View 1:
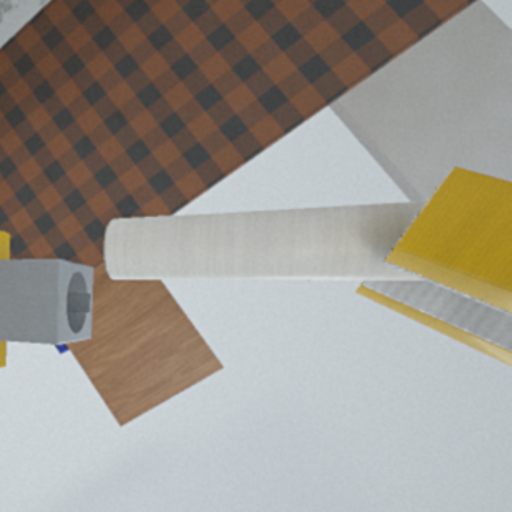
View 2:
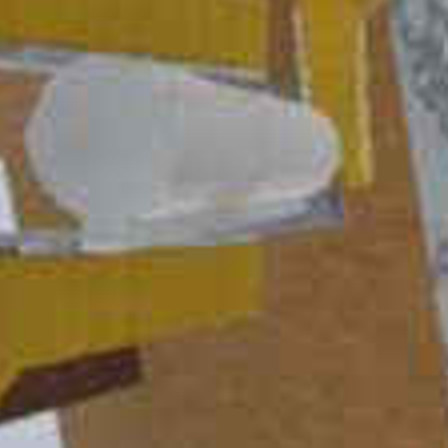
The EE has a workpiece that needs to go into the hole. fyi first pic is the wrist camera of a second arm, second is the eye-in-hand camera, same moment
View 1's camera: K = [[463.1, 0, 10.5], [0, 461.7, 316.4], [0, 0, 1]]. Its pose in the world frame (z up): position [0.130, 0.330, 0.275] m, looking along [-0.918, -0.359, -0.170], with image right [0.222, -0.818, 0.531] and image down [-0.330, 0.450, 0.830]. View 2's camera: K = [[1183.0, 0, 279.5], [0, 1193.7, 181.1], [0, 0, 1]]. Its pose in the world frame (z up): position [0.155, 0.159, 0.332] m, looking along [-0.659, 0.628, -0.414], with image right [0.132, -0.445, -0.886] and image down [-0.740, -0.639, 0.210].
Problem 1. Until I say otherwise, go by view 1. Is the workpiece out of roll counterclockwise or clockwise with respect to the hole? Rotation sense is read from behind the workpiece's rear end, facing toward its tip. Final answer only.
clockwise
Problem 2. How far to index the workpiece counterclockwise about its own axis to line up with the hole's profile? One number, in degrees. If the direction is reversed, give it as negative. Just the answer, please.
10.4
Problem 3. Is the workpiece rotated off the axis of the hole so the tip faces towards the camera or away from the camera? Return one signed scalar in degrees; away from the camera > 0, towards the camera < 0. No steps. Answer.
0.0
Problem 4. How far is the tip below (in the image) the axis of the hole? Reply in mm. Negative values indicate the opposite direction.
-11.9
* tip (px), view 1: [111, 249]
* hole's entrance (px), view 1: [77, 302]
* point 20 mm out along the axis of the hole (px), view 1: [168, 304]
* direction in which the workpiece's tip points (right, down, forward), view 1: [-0.88, -0.04, 0.47]
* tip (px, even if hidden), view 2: [296, 150]
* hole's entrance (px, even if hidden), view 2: [229, 164]
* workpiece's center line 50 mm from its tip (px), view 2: [208, 145]
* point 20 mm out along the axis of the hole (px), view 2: [195, 164]
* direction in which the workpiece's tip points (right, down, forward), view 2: [0.20, -0.01, 0.98]
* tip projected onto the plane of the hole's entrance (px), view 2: [305, 151]
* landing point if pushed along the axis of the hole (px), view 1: [79, 250]
